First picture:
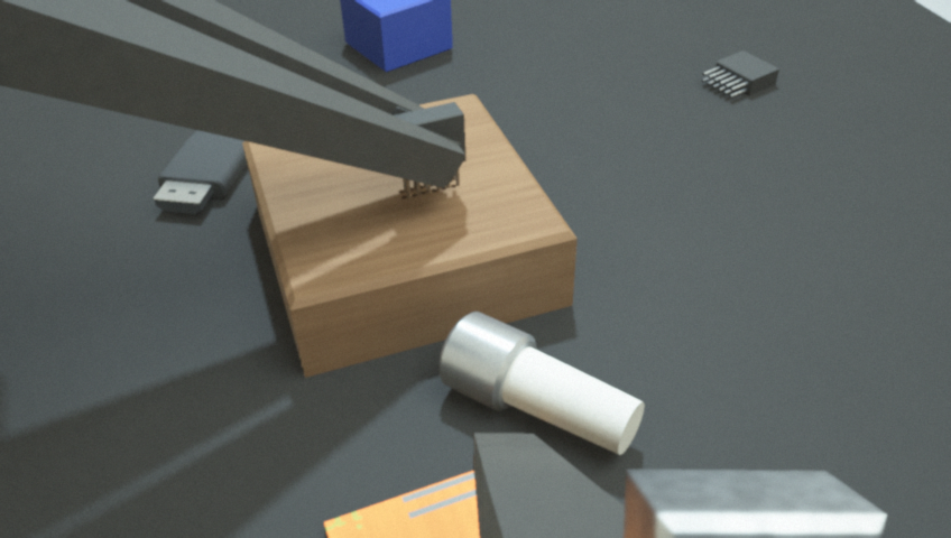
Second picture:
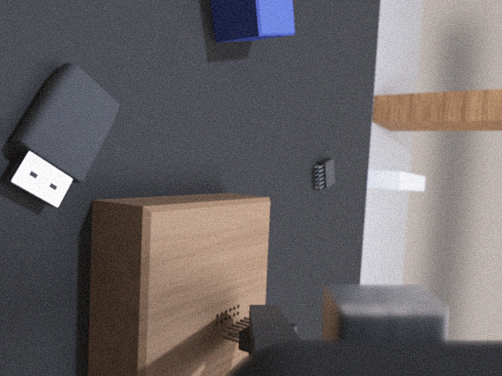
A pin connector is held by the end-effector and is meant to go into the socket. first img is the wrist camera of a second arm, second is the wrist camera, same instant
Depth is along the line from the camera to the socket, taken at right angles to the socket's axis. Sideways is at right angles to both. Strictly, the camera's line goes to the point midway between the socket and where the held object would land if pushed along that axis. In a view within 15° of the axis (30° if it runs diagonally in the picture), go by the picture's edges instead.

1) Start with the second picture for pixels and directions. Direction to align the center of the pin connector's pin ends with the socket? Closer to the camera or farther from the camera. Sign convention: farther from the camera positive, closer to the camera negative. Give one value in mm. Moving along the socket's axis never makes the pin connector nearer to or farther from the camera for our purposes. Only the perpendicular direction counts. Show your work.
The second picture: leading end at (234, 327), socket at (228, 314)
The first picture: leading end at (432, 188), socket at (427, 188)
Let g be the gap along the axis, d the offset away from the second picture's camera, and s the offset downward in the second picture
s ≈ 3.5 mm
In the second picture it looks 3.2 mm out along the axis: 0.84 g + 0.54 d - 0.01 s = 3.2
In the first picture it looks 1.1 mm across the axis (right is positive): 0.99 d - 0.17 s = 1.1
Solving: g = 2.8 mm, d = 1.7 mm
Final answer: -1.7

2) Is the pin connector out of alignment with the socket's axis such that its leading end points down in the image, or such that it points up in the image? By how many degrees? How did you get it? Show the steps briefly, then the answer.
Leading end at (234, 327)
10 mm back along its center line: (258, 334)
If it were straight, that would be at (258, 334)
The difference has a component of 0.3 px up in the image
At about 3.07 px/mm, that's 0.3 / 3.07 = 0.1 mm
Its back end leans asin(0.1 / 10) = 1° that way, so its leading end points down in the image
Final answer: Down, 1°

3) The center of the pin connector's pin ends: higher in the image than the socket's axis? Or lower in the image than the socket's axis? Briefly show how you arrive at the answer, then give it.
Leading end at (234, 327), socket at (228, 314)
Gap along the axis ≈ 2.8 mm
Pushed straight in, it lands at (227, 325)
Its miss has a component of 10.2 px down in the image
Scale that way ≈ 2.93 px/mm
Offset = 10.2 / 2.93 = 3.5 mm
Final answer: Lower
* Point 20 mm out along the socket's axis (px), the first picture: (422, 119)
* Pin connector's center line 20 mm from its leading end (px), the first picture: (426, 117)
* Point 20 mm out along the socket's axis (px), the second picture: (276, 328)
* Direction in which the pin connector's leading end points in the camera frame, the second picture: [-0.84, -0.06, 0.54]
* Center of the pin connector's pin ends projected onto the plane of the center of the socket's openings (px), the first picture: (432, 197)
